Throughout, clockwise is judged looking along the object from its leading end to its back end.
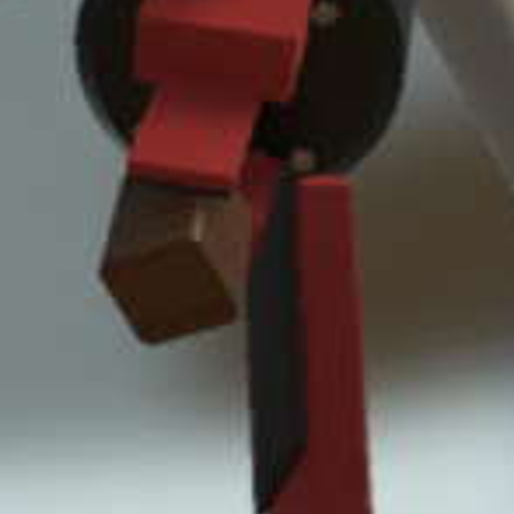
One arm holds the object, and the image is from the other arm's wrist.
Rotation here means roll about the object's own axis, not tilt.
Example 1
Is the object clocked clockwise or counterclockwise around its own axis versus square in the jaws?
counterclockwise

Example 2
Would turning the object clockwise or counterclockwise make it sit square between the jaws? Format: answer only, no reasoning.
clockwise
